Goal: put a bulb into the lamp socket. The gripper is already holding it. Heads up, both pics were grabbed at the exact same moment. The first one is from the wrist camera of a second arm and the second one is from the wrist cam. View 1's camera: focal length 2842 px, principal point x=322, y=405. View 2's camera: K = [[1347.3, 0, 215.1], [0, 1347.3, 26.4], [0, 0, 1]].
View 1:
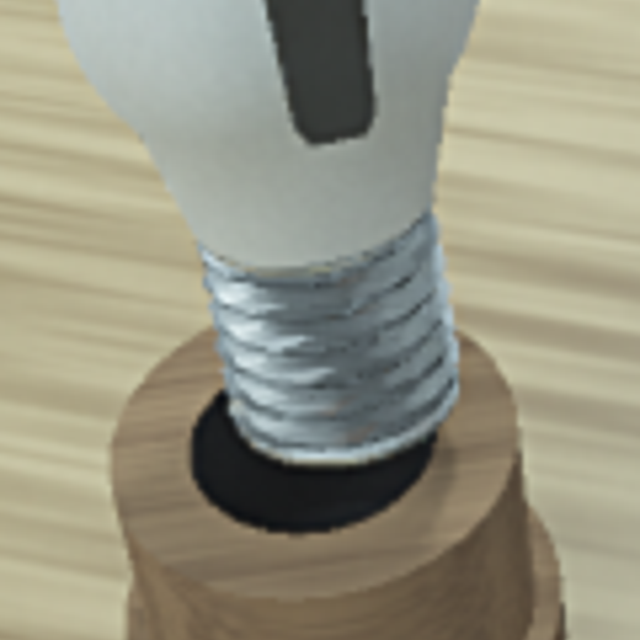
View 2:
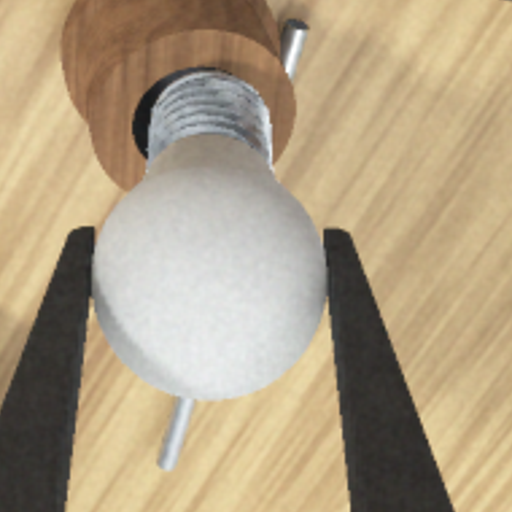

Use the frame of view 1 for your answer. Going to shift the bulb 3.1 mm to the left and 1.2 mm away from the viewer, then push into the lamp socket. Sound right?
Not yet. Swing the bulb's rear end 11° toward the viewer, pivoting on its leading end. Then make that move, and guide it straight in.
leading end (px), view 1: x=348, y=402
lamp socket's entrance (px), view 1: x=312, y=440
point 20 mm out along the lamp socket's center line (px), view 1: x=274, y=240
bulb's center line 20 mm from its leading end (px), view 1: x=304, y=161
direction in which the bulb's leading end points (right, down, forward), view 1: [0.15, 0.82, 0.56]
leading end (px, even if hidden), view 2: x=210, y=119
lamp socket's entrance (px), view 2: x=194, y=121
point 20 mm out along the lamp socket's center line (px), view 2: x=223, y=201
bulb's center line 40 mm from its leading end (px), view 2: x=209, y=306
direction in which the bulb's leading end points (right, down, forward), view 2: [0.00, -0.48, 0.88]
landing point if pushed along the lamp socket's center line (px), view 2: x=204, y=102
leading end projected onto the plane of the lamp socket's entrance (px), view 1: x=355, y=444
